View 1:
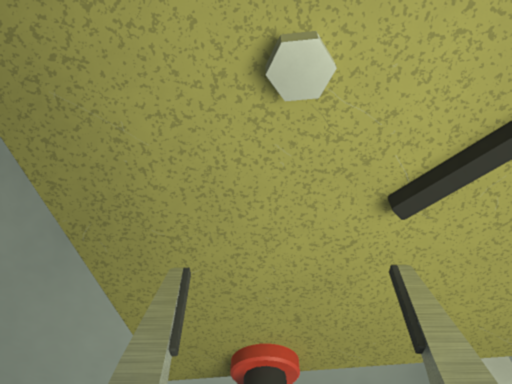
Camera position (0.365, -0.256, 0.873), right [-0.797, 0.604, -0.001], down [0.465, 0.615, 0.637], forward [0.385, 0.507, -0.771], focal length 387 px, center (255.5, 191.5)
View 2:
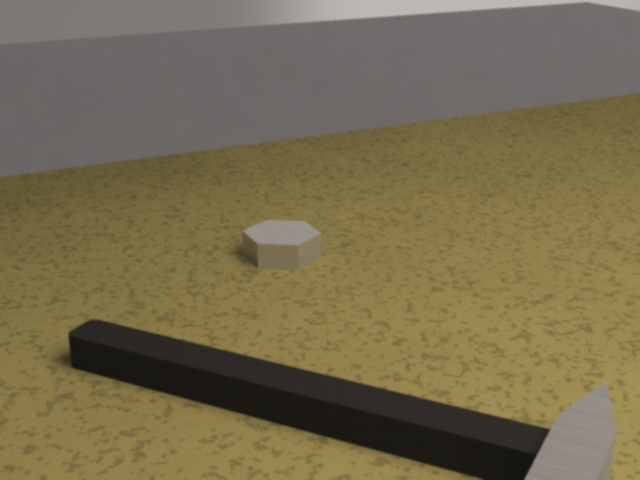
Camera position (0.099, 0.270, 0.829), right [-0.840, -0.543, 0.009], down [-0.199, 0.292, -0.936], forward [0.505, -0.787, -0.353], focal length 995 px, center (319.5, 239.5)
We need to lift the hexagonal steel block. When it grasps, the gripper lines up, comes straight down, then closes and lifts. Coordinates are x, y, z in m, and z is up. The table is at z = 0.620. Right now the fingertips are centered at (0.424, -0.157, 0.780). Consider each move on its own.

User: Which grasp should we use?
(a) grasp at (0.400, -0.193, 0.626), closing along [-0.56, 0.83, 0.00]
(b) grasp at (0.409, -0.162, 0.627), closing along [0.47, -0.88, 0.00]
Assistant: (b)

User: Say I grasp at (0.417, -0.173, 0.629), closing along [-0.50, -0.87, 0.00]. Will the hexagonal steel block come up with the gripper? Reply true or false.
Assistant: false

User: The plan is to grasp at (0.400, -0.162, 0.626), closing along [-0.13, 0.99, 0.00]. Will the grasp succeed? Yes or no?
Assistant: Yes

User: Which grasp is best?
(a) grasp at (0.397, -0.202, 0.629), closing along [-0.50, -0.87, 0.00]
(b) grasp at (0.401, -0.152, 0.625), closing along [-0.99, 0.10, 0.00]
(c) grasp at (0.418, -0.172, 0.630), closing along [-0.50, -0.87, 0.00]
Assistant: (b)

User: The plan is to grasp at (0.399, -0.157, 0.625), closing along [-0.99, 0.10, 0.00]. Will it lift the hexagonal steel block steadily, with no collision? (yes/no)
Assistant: yes

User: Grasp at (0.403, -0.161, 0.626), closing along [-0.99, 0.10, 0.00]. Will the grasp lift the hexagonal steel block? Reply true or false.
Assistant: true

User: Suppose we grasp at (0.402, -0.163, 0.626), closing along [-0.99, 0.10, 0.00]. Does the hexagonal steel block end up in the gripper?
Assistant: Yes
